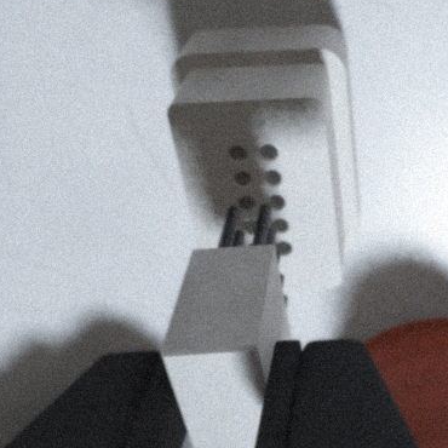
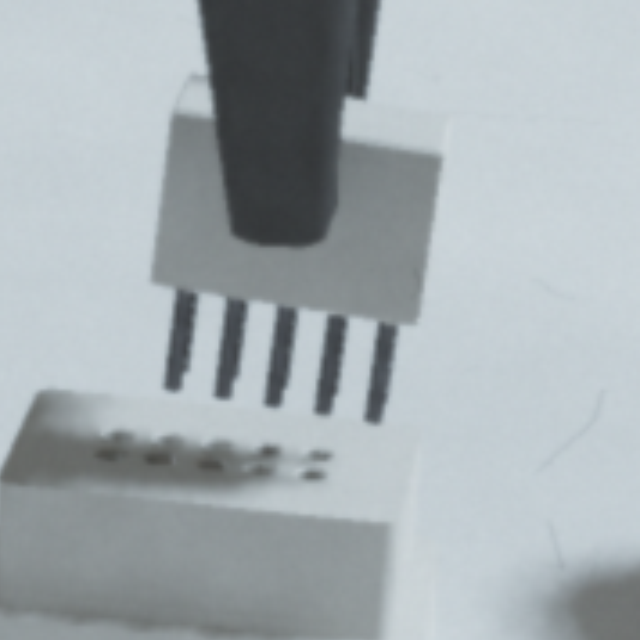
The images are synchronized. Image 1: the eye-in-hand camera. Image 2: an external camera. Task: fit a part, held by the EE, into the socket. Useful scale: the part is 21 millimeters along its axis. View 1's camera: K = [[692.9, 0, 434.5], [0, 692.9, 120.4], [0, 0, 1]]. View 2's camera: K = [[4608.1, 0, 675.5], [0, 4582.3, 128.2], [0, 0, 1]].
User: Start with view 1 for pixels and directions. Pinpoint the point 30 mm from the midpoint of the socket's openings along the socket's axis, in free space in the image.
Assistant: [206, 416]
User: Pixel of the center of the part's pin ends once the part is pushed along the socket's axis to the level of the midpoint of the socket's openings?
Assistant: [265, 230]
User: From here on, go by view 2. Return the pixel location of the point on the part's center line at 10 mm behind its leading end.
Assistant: [294, 262]
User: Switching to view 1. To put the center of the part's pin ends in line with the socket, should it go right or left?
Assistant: left
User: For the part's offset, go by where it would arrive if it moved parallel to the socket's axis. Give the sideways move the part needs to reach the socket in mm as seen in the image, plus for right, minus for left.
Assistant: -1.2 mm
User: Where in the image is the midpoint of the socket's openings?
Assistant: [261, 203]
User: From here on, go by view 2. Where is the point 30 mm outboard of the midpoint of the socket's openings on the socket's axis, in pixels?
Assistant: [239, 48]
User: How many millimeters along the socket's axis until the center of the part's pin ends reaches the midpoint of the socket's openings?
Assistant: 4.9 mm
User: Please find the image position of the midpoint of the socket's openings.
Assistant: [213, 453]
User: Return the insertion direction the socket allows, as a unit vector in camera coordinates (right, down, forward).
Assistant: [-0.09, 0.94, 0.33]
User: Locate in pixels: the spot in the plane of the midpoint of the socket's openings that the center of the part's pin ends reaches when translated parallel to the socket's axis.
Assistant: [271, 459]
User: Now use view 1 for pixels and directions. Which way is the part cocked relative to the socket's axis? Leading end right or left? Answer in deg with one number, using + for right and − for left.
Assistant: -1.5
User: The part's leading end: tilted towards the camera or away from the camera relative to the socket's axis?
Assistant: towards
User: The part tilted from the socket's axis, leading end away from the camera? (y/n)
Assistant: no
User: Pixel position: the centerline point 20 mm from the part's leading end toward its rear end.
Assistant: [229, 407]
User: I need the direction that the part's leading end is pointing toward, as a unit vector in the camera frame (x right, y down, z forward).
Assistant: [-0.08, -0.53, 0.84]
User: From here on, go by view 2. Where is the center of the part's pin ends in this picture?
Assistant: [275, 395]
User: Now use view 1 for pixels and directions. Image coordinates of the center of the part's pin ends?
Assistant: [259, 256]
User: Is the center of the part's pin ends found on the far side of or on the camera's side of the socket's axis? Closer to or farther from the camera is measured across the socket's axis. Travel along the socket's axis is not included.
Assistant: far side
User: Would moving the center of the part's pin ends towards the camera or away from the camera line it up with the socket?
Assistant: towards
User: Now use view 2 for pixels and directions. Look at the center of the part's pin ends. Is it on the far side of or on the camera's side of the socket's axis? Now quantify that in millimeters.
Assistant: camera's side, 0.5 mm
